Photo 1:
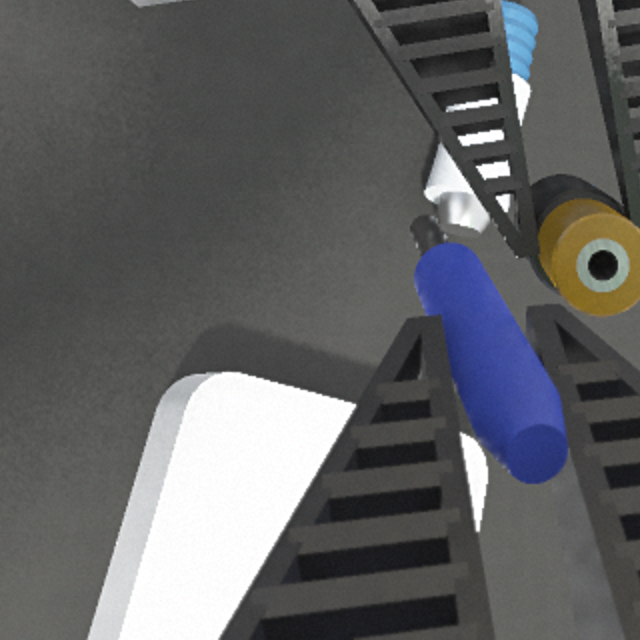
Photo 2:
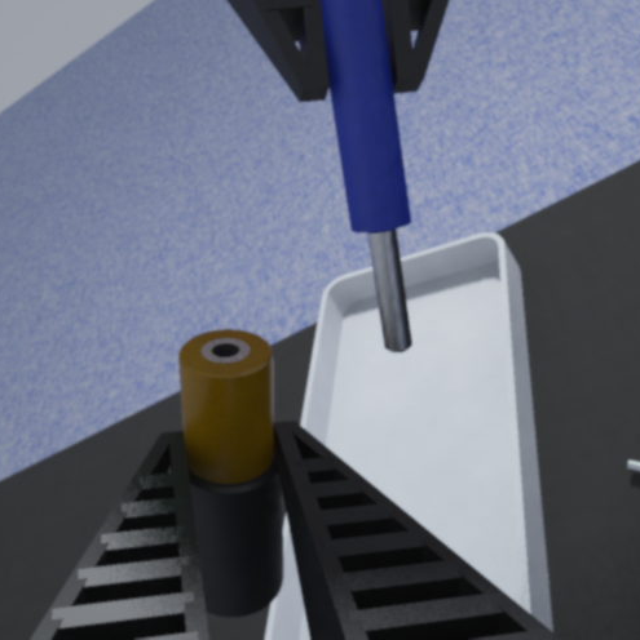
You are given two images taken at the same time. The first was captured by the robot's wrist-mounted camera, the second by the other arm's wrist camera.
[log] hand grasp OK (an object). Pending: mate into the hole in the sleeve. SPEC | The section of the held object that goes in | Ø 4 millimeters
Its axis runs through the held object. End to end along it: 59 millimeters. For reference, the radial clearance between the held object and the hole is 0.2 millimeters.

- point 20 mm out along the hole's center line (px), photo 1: (630, 293)
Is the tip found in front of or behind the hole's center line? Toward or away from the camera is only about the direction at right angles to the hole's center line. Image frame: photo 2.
in front
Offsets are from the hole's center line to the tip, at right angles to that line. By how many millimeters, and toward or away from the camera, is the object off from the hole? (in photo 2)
4 mm toward the camera.
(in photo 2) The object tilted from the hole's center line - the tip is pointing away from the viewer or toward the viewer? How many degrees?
toward, 10°
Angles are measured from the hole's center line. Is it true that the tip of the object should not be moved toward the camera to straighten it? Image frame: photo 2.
Yes
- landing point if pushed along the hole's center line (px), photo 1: (424, 224)
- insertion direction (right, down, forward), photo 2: [0.02, 0.93, 0.37]
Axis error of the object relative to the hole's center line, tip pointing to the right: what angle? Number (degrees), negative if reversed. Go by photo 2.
10
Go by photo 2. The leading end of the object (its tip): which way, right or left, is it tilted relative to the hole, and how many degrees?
Right, 10°
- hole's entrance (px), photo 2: (225, 350)
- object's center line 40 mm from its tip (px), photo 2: (357, 62)
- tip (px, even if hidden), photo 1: (424, 227)
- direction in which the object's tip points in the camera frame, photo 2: [0.18, 0.97, 0.18]
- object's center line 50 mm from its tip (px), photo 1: (511, 403)
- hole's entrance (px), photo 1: (603, 265)
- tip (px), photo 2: (398, 349)
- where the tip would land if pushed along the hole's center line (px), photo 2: (397, 368)
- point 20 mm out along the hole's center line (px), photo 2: (221, 226)
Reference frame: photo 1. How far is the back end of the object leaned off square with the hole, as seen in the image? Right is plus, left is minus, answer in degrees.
9°
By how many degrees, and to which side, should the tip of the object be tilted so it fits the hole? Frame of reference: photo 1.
9° to the right
